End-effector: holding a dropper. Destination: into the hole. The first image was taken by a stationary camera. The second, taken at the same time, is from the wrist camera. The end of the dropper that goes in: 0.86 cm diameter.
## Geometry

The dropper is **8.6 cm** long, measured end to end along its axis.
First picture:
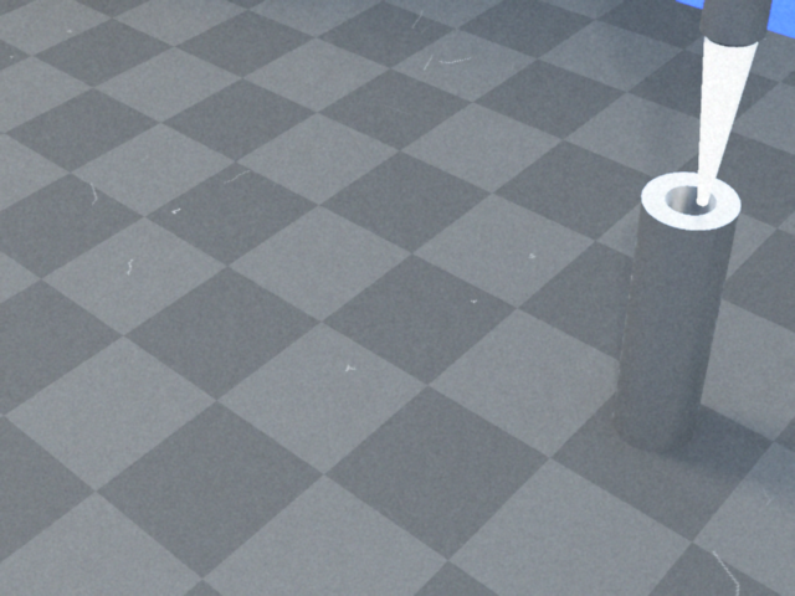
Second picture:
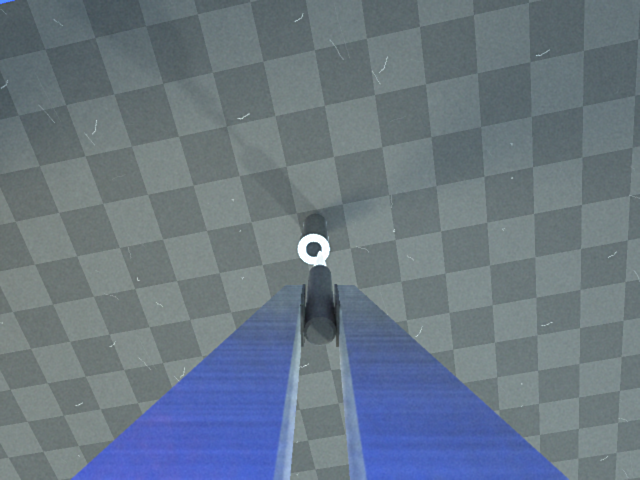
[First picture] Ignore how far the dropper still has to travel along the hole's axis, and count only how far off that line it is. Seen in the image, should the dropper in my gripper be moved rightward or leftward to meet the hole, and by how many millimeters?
Leftward, 2 mm
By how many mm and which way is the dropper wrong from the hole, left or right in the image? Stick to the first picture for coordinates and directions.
2 mm right
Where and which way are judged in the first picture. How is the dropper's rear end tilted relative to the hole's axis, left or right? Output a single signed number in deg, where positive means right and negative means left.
0
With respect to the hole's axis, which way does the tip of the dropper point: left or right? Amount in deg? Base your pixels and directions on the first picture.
0°
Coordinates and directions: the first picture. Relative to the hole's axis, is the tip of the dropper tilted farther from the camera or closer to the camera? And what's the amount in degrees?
0°
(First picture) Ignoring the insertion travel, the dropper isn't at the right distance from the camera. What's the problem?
It's too close to the camera.
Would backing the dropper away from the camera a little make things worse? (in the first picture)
No
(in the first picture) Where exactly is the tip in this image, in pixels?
(702, 202)
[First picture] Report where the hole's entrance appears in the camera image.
(690, 200)
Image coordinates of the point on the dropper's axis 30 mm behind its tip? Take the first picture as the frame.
(728, 57)
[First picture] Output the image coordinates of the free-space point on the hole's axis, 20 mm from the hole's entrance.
(706, 108)
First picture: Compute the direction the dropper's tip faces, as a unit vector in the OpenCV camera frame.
[0.04, 0.75, 0.66]
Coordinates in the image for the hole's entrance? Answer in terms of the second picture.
(313, 249)
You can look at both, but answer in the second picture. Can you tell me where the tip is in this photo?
(320, 252)
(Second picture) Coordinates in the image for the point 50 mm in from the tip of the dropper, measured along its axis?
(320, 288)
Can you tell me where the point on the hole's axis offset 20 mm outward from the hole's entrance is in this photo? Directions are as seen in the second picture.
(313, 260)
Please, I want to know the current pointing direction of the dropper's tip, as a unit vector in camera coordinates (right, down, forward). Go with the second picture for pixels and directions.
[0.00, -0.27, 0.96]
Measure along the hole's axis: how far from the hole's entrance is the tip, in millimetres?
2 mm
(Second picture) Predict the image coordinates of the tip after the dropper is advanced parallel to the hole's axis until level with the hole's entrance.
(320, 251)
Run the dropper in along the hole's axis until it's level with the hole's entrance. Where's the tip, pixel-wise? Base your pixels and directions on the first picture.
(700, 211)
